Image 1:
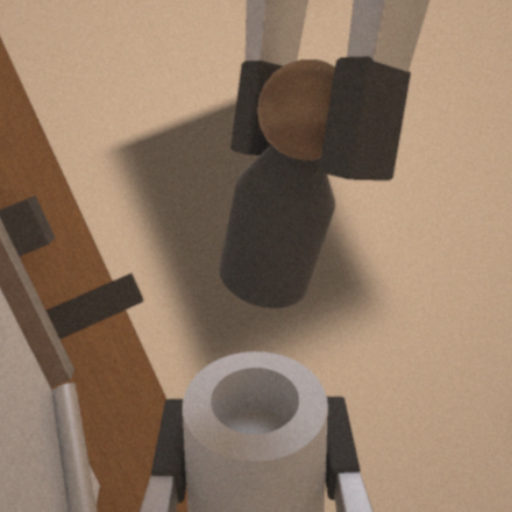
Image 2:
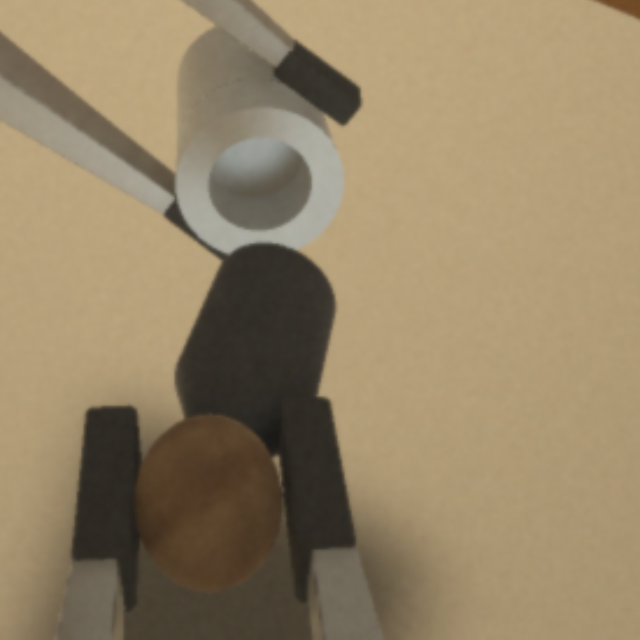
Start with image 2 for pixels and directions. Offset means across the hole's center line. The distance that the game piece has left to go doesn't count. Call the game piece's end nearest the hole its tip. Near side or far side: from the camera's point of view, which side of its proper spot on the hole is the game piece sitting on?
Far side
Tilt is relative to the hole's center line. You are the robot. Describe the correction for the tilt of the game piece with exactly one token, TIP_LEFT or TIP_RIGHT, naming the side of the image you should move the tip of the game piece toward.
TIP_LEFT
